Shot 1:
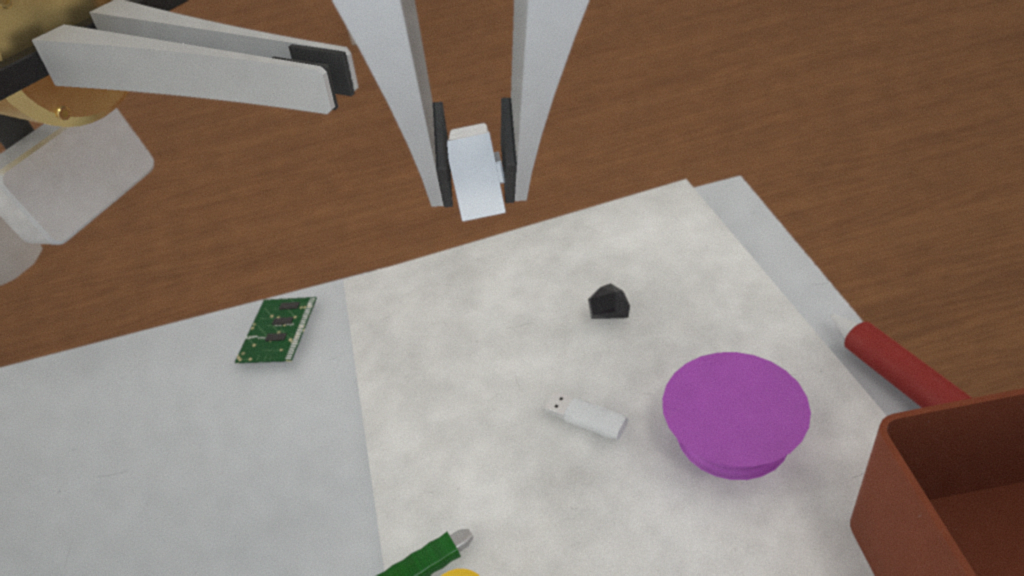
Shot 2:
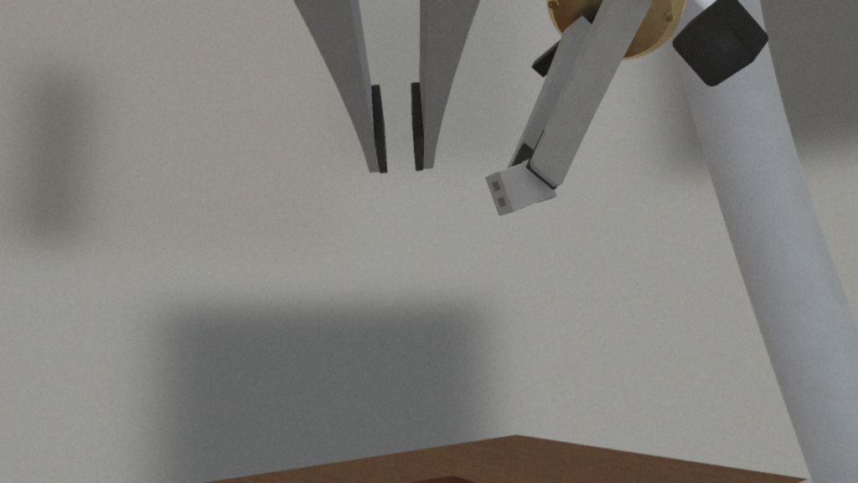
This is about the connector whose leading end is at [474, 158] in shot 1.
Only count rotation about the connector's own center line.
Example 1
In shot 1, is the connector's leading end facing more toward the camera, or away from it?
away

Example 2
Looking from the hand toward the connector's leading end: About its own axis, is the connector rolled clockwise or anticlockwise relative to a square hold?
anticlockwise
